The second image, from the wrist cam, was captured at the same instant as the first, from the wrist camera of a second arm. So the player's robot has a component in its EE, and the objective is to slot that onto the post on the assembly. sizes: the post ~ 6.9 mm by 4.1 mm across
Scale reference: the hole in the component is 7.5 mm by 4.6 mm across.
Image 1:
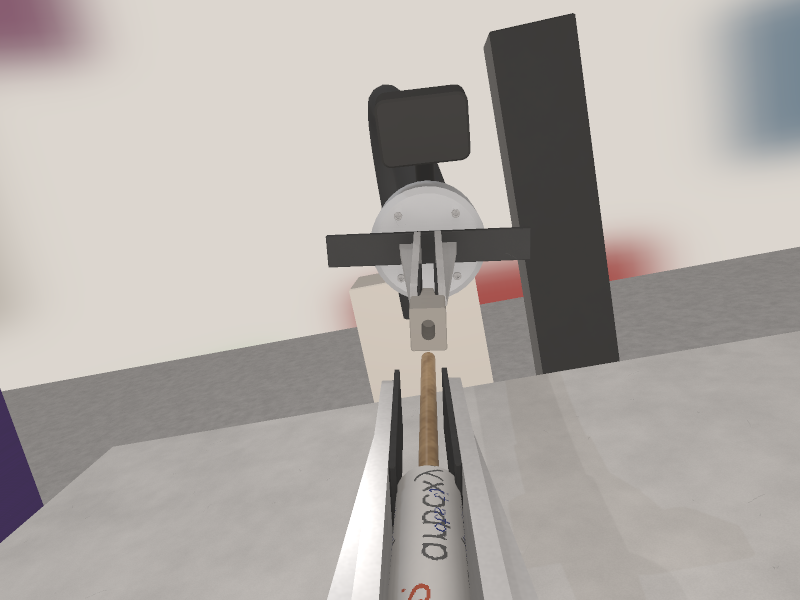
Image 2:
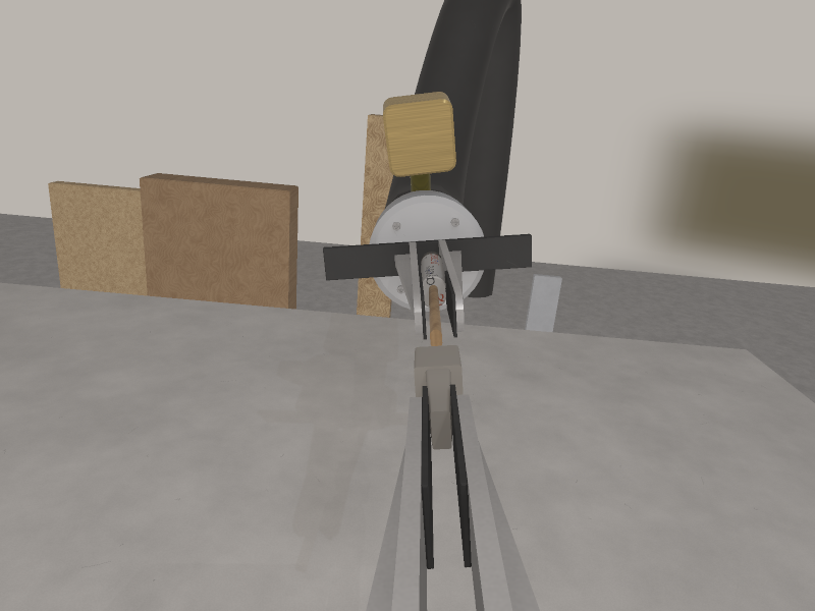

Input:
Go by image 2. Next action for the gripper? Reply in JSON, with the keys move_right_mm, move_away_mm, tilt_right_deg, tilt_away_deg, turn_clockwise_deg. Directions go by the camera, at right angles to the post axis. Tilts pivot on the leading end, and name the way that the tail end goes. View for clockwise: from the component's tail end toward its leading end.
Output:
{"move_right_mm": 0.0, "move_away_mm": 0.1, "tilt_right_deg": 0, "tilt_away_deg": 0, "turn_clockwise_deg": 0}
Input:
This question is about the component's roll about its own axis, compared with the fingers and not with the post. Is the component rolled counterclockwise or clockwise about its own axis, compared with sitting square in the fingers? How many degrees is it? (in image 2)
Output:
0 deg
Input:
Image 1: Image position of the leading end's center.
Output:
[428, 330]
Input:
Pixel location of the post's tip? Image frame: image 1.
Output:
[428, 362]
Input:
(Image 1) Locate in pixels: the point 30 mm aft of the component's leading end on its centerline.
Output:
[428, 303]
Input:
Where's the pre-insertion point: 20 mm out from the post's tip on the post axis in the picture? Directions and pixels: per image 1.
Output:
[428, 338]
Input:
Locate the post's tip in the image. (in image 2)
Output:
[436, 339]
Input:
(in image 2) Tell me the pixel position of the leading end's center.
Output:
[437, 370]
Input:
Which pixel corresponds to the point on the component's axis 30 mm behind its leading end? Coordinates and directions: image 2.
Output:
[440, 418]
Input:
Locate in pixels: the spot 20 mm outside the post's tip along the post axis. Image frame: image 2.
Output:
[437, 360]
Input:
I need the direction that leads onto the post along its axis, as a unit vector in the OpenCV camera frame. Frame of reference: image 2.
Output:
[0.01, -0.26, 0.97]
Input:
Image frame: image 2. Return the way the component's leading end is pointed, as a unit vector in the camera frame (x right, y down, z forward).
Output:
[0.02, -0.26, 0.96]
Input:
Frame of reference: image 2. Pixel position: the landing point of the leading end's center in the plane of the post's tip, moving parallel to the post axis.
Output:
[436, 338]
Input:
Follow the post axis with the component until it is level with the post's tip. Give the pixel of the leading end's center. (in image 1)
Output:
[428, 362]
